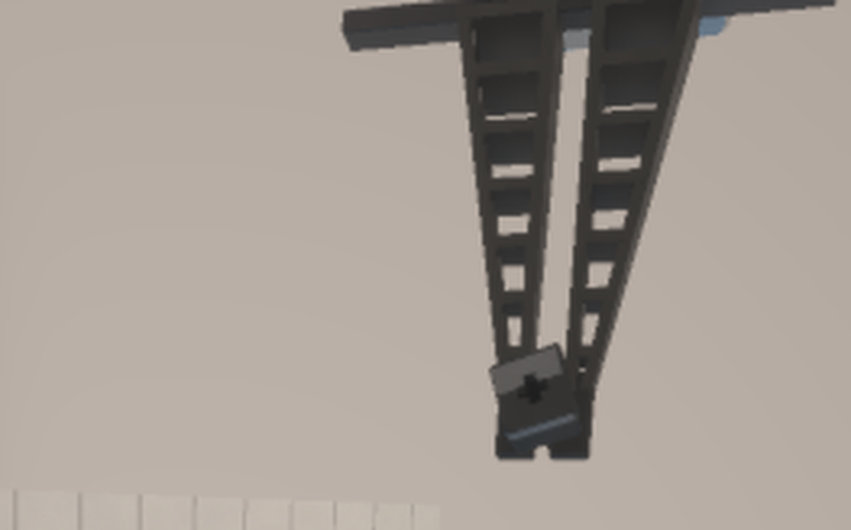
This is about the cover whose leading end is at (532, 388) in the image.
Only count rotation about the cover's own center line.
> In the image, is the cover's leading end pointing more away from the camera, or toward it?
Toward
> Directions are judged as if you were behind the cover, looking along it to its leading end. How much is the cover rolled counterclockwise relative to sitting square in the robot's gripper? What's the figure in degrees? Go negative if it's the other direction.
-19
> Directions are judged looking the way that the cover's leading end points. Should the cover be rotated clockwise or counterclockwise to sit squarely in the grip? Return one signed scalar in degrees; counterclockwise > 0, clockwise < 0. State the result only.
19
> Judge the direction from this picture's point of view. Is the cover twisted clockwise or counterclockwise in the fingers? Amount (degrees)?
19 degrees counterclockwise
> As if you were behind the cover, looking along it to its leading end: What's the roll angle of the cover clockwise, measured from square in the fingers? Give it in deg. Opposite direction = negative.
19
